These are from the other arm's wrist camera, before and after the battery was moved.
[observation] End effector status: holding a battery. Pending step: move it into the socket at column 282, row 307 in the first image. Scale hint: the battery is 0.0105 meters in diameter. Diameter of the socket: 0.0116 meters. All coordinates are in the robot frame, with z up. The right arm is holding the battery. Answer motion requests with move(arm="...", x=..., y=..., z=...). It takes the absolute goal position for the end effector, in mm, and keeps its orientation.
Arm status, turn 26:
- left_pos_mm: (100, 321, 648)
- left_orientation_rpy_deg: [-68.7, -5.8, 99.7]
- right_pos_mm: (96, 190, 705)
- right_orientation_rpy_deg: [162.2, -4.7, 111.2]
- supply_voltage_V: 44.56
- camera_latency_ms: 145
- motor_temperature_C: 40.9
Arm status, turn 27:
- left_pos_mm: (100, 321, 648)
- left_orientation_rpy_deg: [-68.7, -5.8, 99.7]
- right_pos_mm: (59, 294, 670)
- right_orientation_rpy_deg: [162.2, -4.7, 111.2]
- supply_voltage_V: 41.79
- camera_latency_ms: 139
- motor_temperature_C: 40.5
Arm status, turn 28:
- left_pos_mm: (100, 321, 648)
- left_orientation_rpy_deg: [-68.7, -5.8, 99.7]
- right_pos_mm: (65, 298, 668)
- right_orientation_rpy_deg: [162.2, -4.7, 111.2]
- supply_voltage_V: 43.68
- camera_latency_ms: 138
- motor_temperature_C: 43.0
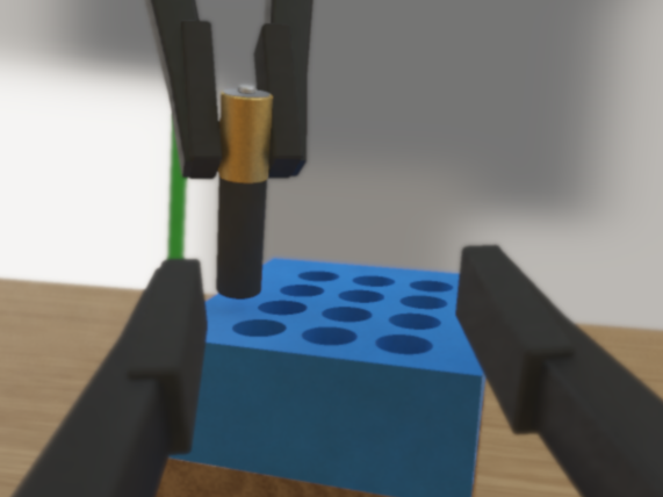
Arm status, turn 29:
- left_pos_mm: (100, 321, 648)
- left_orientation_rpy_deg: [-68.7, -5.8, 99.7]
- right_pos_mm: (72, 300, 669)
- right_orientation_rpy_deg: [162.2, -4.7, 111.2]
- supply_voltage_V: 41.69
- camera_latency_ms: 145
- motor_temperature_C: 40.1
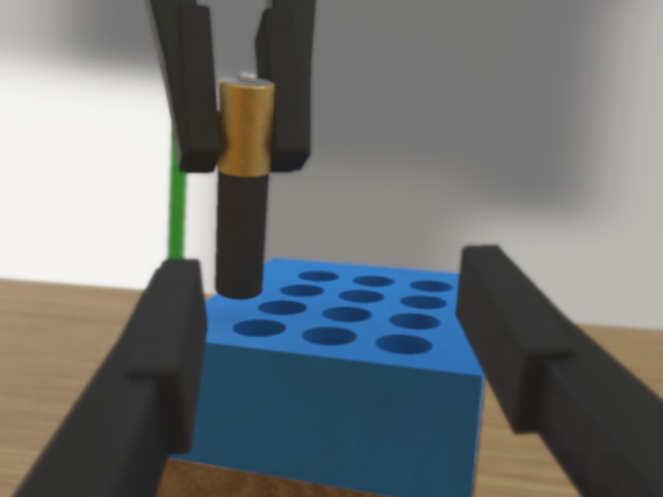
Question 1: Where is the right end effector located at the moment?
(72, 300, 669)
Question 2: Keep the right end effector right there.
move(arm="right", x=72, y=300, z=669)
